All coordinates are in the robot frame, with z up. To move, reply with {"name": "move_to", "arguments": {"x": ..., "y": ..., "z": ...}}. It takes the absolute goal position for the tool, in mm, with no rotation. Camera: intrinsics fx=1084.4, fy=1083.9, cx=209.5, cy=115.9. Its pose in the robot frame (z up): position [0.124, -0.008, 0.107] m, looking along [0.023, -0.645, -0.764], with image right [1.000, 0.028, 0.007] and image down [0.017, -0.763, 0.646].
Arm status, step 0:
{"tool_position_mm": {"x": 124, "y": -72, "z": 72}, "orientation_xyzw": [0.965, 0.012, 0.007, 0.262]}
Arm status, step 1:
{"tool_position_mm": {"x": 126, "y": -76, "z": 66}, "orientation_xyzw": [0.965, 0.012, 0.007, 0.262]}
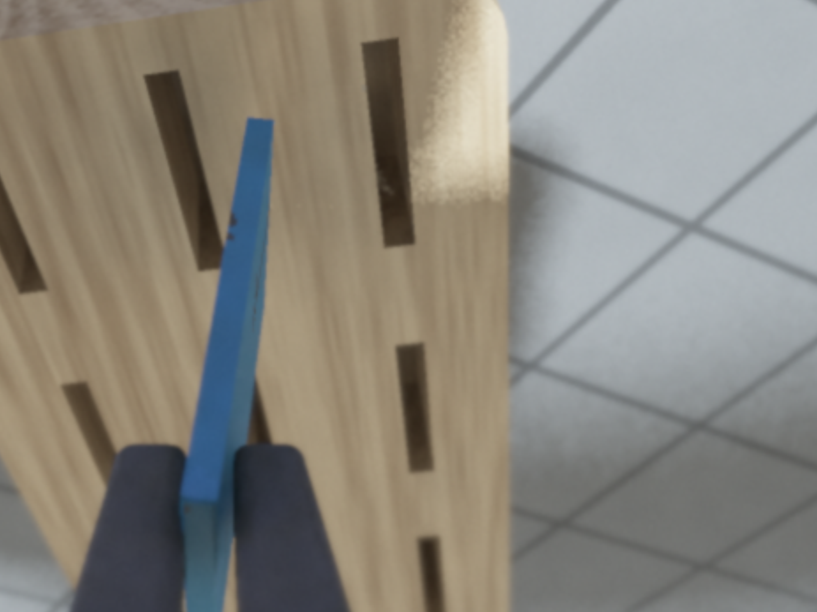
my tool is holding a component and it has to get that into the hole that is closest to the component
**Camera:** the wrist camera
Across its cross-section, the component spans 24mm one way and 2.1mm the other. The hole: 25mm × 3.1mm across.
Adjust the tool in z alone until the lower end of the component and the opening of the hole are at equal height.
{"name": "move_to", "arguments": {"x": 126, "y": -76, "z": 60}}
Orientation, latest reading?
[0.965, 0.012, 0.007, 0.262]
